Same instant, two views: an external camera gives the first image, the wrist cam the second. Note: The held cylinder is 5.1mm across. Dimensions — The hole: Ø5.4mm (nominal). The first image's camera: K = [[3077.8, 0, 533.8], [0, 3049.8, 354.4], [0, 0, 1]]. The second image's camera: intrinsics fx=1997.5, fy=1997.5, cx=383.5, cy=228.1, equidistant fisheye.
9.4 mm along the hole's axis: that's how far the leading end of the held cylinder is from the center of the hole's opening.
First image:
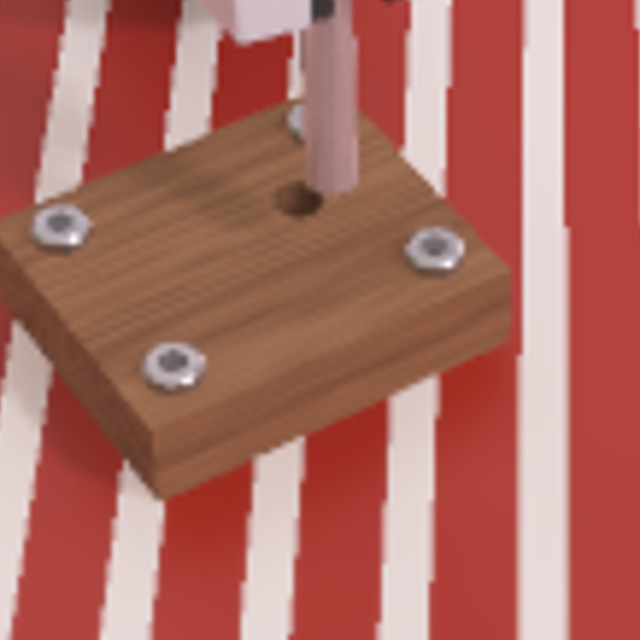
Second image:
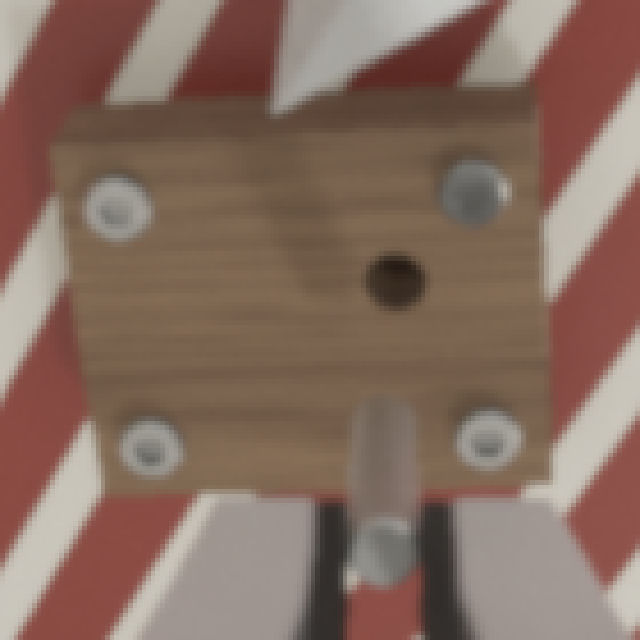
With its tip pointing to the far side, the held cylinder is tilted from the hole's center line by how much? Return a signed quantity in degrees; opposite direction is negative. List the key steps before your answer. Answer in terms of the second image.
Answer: If it were straight, the held cylinder would be seen about 29° from end-on
It's seen about 19° from end-on
Its back end leans 29 - 19 = 10° to the near side, so its tip points to the far side
So: 10

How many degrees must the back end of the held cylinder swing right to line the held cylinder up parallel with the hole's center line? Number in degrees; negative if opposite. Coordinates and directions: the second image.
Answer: -3

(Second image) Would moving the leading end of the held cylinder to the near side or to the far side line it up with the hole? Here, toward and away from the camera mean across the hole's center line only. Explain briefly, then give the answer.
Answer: The second image: tip at (383, 422), hole at (395, 282)
The first image: tip at (331, 183), hole at (298, 199)
Let g be the gap along the axis, d the offset away from the second image's camera, and s the offset to the right in the second image
s ≈ 1.0 mm
In the second image it looks 11.6 mm out along the axis: 0.42 g + 0.91 d - 0.01 s = 11.6
In the first image it looks 1.5 mm out along the axis: 0.73 g - 0.66 d + 0.19 s = 1.5
Solving: g = 9.4 mm, d = 8.4 mm
So: near side
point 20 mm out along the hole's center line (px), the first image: (291, 51)
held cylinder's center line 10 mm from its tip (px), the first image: (328, 96)
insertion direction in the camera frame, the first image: [-0.02, 0.69, 0.72]
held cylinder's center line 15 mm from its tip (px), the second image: (383, 488)
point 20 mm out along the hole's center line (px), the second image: (375, 392)
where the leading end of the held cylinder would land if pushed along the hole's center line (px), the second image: (392, 371)
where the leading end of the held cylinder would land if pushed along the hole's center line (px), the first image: (333, 250)

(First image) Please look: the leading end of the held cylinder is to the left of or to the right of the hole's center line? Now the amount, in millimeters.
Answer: 3.4 mm right

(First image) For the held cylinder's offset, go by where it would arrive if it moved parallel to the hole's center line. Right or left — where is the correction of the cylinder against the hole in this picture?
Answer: Left
